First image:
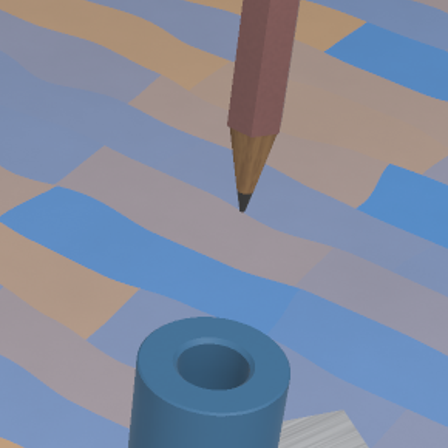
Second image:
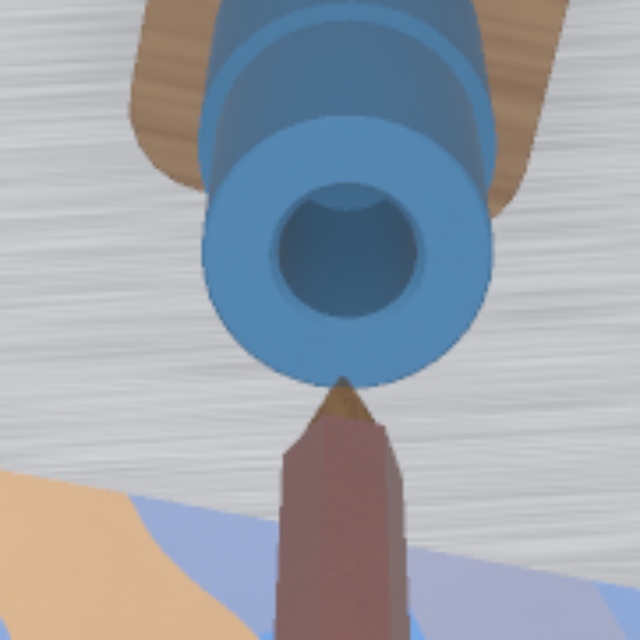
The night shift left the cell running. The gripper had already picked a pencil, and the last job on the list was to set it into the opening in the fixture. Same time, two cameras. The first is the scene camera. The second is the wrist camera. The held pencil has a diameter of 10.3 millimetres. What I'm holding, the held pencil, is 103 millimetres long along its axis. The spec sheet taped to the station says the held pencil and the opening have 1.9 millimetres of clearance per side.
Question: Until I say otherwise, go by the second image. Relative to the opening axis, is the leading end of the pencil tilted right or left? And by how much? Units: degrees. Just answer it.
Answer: 0°
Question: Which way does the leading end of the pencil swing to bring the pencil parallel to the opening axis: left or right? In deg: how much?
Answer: 0°
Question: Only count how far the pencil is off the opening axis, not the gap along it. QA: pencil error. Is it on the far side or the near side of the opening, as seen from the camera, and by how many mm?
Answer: Near side, 1.6 mm
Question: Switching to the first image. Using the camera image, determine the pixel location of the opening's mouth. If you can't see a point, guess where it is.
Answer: x=213, y=363
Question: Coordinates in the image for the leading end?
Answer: x=242, y=210
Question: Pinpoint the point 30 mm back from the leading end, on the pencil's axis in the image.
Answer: x=263, y=60
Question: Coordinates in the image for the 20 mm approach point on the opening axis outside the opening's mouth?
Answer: x=225, y=279
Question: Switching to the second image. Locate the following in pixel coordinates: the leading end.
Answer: x=342, y=381
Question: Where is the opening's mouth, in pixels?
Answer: x=347, y=256
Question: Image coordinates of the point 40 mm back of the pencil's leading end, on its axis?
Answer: x=342, y=585
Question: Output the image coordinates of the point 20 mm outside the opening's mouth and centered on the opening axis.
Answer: x=347, y=330
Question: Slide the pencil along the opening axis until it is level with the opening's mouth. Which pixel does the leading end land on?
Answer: x=342, y=242
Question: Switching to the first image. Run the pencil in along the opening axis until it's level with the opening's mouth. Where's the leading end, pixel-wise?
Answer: x=220, y=367
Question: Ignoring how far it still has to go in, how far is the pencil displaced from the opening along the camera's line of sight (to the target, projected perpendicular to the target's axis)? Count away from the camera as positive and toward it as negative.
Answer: -0.9 mm
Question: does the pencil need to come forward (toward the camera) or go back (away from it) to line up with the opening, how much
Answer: back, 0.9 mm
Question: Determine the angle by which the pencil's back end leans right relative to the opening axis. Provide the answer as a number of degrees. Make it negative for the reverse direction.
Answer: 0
